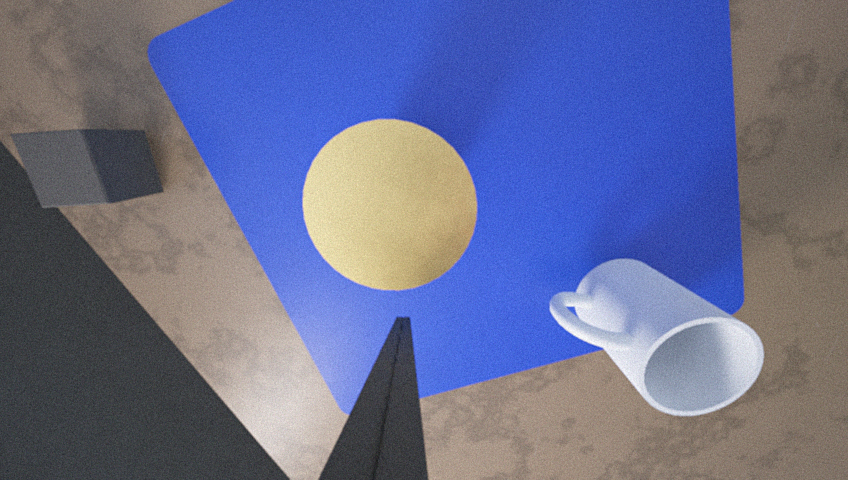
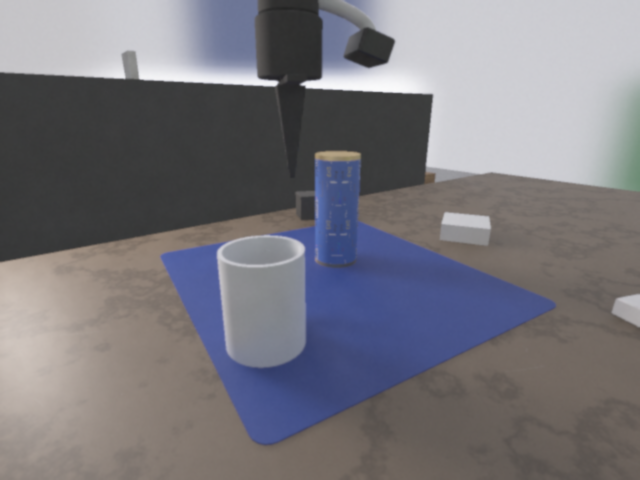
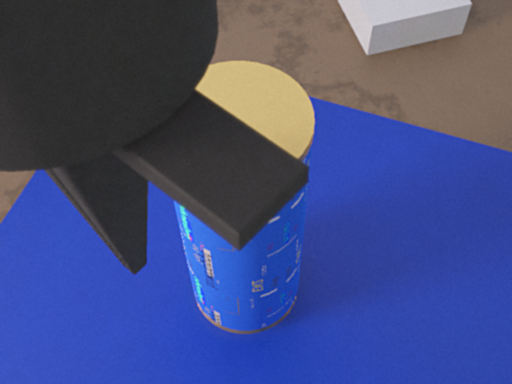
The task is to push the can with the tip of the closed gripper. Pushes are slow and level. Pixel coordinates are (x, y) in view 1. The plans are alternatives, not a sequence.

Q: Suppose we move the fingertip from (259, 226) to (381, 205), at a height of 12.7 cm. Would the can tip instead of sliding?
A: Yes

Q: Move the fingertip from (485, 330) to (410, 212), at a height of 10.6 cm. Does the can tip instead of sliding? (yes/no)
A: yes
